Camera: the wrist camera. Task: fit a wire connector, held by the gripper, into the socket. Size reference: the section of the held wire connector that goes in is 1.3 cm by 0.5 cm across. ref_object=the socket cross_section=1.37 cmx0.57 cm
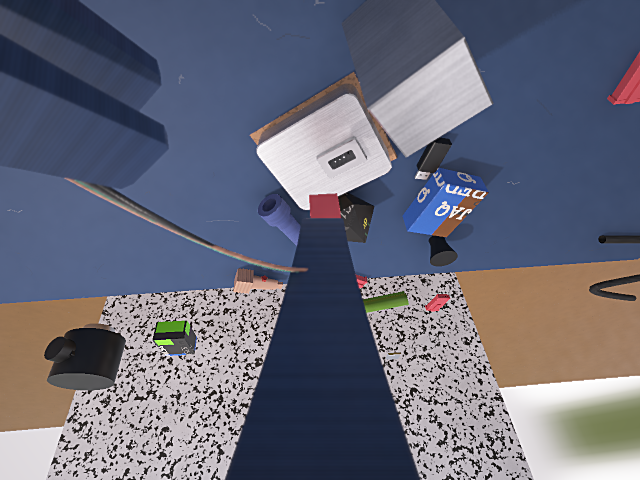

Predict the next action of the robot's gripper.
Tilt the wire connector's tail end 4° left and 3° towards the camera, pivoting on its tip. Twist it 30° counterclockwise, as seen from its tail end. Move the wire connector 9.7 mm right and 4.4 mm towards the camera. Then slide it straight in.
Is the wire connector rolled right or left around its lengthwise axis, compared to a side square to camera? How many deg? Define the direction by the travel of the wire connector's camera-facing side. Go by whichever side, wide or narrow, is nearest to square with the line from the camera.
right, 5°
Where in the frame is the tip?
(323, 197)
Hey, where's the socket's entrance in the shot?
(341, 159)
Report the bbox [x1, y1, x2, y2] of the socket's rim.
[327, 149, 356, 170]
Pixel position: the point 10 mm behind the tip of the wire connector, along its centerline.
(324, 212)
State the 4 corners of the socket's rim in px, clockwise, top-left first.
(327, 161), (351, 149), (356, 158), (332, 170)
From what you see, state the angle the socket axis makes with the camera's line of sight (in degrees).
31°
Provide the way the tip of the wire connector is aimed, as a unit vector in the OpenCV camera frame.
[-0.07, -0.73, 0.68]
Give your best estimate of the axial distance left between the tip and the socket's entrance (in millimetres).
24.8 mm
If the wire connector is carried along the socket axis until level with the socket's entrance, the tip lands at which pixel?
(323, 168)
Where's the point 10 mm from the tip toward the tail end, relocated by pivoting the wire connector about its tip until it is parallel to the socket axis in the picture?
(323, 211)
